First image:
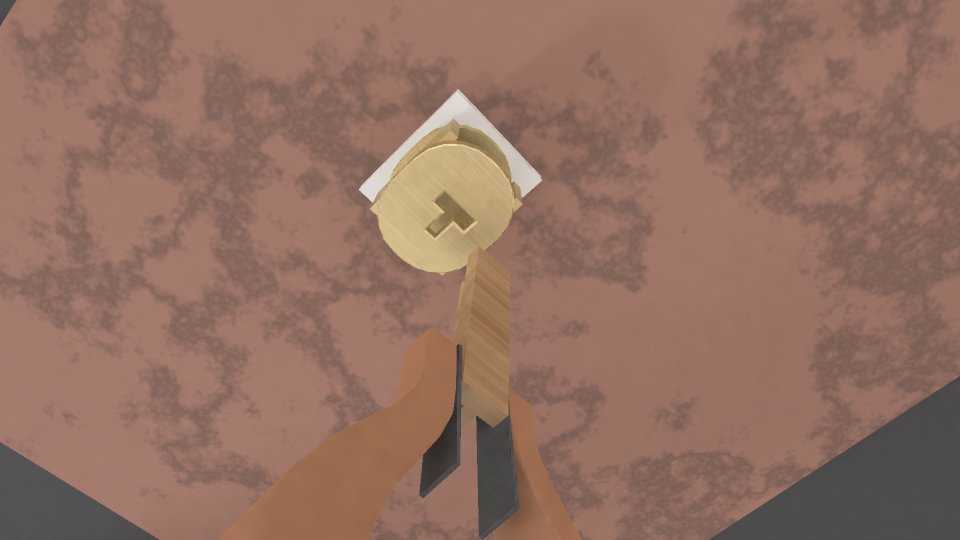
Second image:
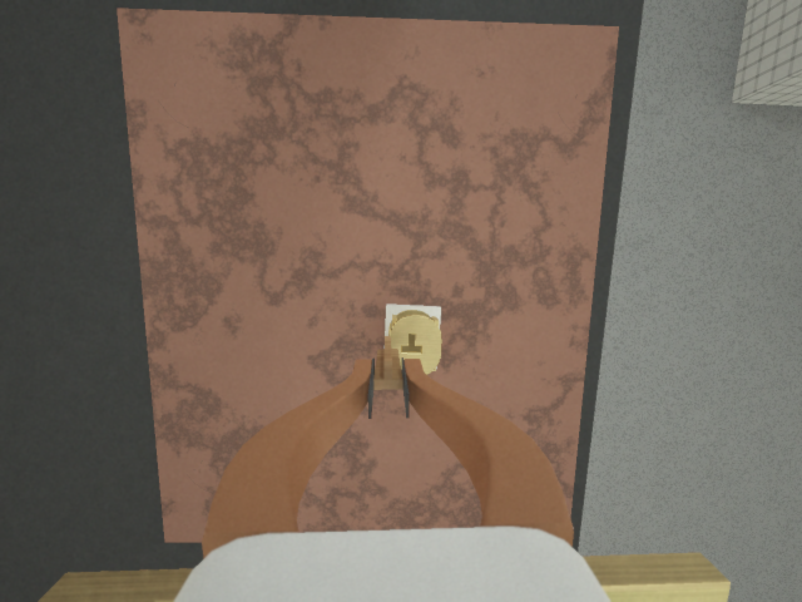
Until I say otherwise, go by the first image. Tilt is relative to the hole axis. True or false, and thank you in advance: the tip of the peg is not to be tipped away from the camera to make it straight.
False
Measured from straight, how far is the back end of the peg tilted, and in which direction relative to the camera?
3°, away from the camera
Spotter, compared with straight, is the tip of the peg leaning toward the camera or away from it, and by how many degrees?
Toward the camera, 3°
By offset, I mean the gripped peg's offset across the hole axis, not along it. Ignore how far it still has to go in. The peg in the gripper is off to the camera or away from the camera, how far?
Away from the camera, 11 mm.
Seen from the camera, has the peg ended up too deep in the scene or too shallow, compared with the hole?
Too deep
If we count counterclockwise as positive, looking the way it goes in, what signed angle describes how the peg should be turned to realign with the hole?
-3°
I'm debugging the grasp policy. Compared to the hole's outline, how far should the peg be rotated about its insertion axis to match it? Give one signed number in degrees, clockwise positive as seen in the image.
3°
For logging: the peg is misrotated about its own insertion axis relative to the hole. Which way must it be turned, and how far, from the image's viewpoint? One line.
clockwise 3 degrees
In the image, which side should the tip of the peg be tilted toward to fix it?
Left
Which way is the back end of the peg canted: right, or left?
It's canted left.
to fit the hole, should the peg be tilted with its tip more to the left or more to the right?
left
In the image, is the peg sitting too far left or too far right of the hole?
Right
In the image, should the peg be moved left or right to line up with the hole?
Left
